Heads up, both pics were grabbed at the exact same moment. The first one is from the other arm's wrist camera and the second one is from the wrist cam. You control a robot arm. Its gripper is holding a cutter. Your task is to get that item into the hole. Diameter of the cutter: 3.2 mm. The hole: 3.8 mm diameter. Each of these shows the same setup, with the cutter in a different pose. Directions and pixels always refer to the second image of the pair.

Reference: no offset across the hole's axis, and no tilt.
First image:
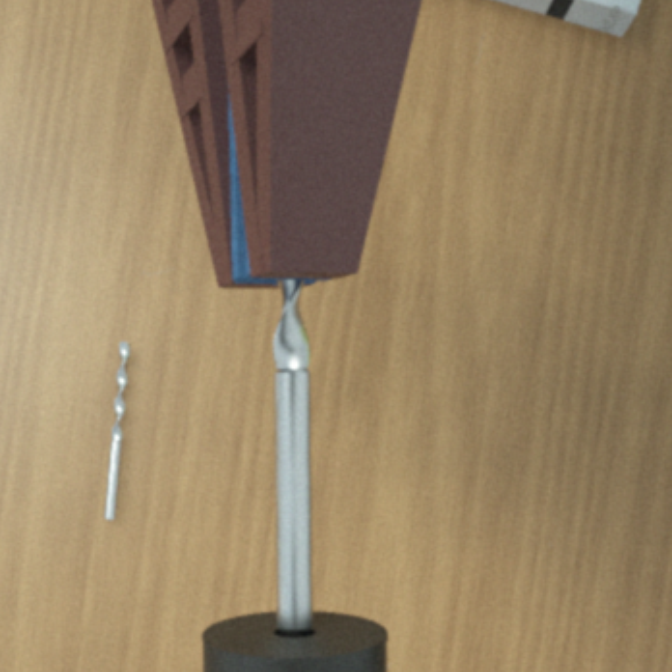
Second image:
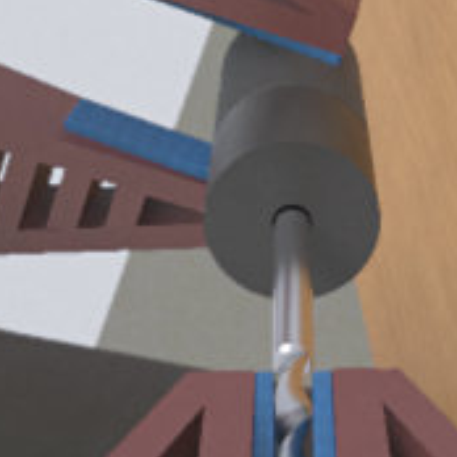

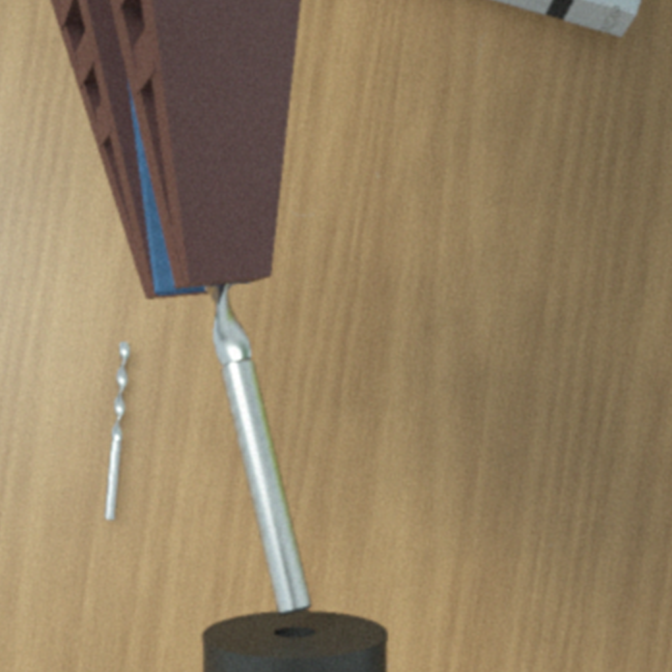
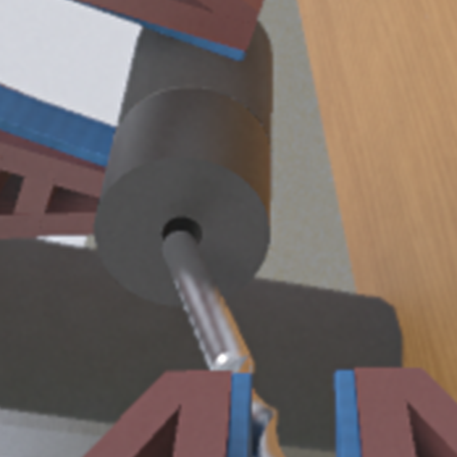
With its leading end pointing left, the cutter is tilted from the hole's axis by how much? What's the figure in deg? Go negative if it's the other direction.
14

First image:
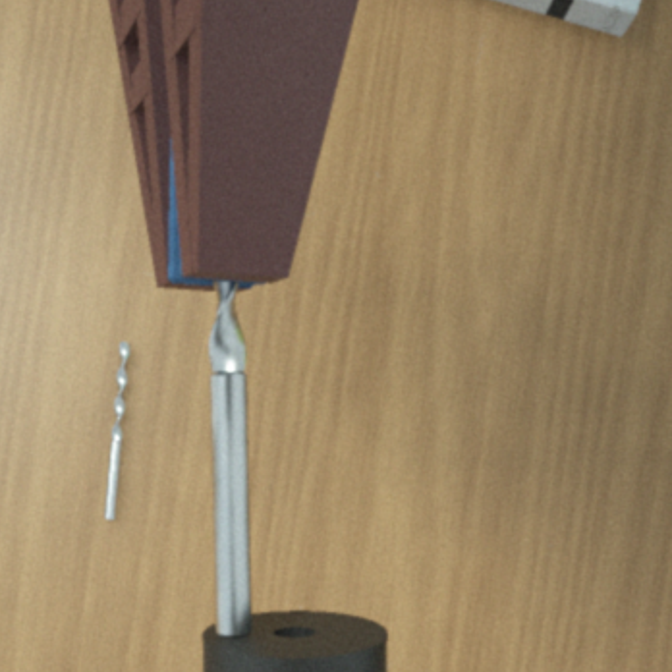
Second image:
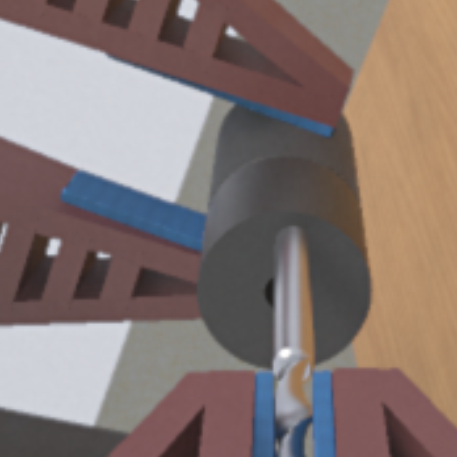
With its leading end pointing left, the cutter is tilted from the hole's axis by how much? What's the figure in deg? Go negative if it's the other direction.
0
